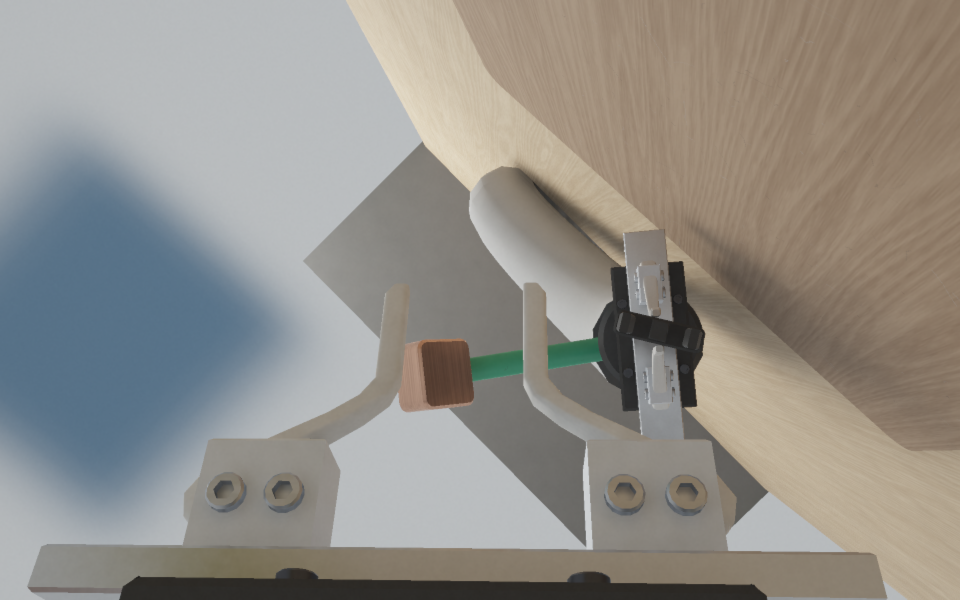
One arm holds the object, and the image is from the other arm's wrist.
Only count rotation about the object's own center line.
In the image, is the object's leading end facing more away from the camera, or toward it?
toward

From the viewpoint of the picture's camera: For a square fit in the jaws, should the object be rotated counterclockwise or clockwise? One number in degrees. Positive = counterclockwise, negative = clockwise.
+18
